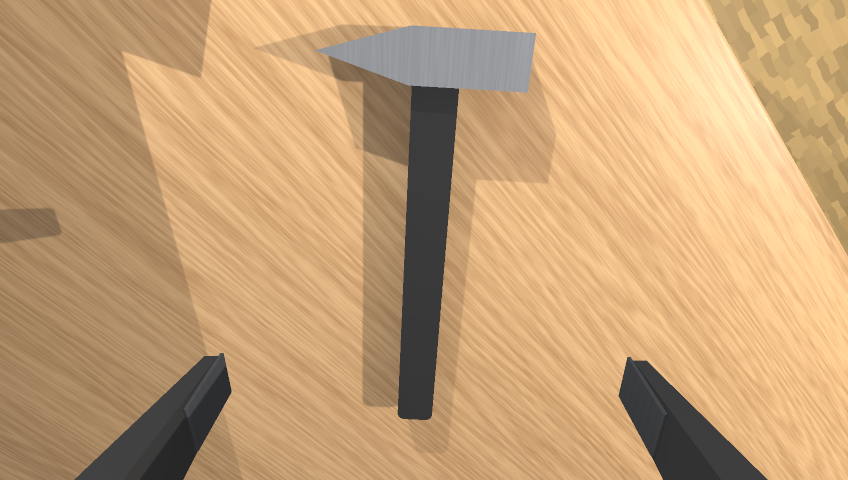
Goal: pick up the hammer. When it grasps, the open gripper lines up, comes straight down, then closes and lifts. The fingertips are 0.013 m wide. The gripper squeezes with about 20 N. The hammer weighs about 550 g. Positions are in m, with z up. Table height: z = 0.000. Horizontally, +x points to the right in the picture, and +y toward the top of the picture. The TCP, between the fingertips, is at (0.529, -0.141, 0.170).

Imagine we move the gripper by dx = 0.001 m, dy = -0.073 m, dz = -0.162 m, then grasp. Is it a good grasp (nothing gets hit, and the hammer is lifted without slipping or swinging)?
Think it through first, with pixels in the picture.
Open fingertips: (349, 296) and (505, 297)
Their height above the table: 0.008 m
Way in: clear.
The fingers overlap it by 0.012 m from their tips.
Width at the pads: 0.024 m
Once gripped, the pads press on it head-on.
Weight: about 550 g
Center of mass: (441, 89), 0.131 m horizontally from the middle of where it's gripped
That's more twist than the pads can resist.
Answer: No.
